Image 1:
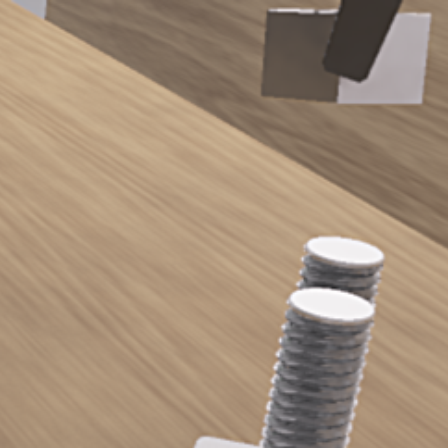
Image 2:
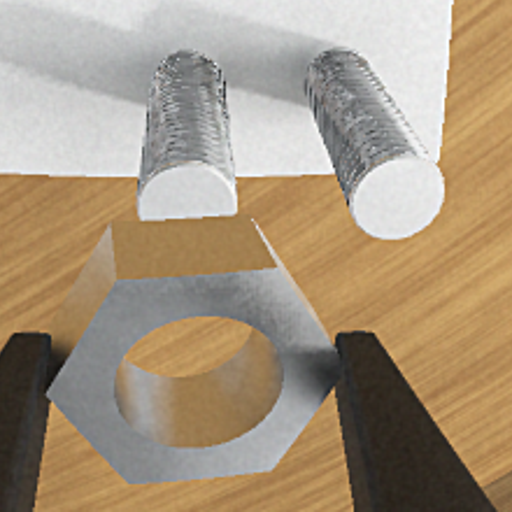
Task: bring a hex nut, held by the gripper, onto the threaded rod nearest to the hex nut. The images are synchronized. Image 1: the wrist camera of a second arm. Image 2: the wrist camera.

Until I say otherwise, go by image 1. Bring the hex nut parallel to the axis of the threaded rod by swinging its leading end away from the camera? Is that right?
yes
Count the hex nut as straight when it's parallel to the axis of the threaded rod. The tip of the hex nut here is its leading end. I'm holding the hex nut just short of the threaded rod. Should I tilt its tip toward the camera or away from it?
Away from the camera.
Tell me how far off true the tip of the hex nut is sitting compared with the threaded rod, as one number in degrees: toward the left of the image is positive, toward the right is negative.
-6°
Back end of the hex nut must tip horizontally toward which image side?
Right
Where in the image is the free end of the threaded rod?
(332, 303)
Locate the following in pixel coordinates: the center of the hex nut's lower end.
(342, 98)
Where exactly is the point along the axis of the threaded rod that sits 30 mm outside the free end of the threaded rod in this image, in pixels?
(366, 133)
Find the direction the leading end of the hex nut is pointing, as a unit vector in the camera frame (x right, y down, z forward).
[-0.03, 0.94, 0.34]
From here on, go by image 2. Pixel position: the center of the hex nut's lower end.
(182, 318)
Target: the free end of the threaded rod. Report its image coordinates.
(186, 207)
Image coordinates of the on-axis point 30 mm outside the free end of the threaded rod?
(185, 325)
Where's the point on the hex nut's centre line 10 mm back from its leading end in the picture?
(194, 366)
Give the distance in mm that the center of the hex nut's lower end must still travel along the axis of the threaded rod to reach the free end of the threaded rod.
35.0 mm
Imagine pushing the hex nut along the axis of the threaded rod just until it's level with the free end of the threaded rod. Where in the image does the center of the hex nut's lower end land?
(184, 179)
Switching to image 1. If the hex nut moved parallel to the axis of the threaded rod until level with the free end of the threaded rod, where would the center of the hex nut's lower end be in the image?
(303, 299)
